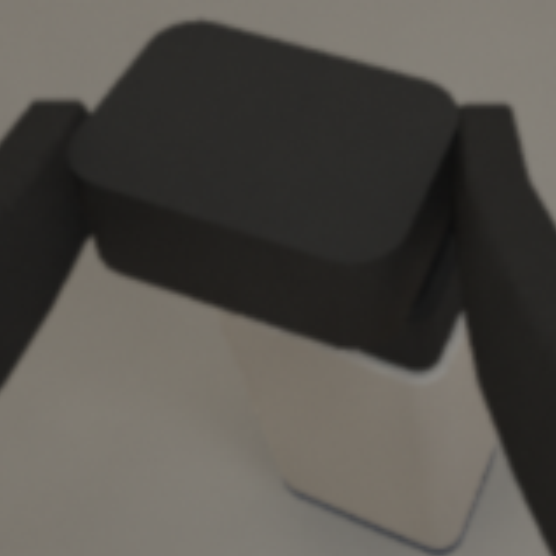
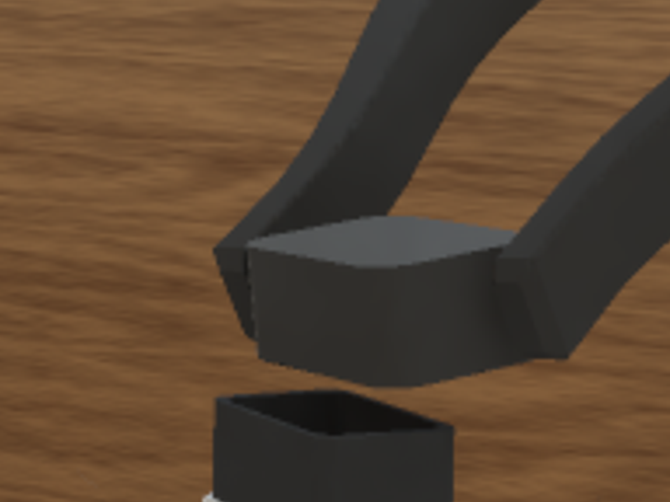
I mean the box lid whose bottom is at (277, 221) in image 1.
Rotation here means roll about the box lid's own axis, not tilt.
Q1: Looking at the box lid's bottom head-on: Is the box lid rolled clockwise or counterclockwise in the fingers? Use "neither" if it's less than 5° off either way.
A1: counterclockwise

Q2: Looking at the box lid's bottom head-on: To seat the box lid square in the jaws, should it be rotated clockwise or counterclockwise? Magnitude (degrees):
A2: clockwise, 20.7°

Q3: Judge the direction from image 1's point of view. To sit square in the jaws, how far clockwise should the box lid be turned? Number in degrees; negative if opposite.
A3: -20.7
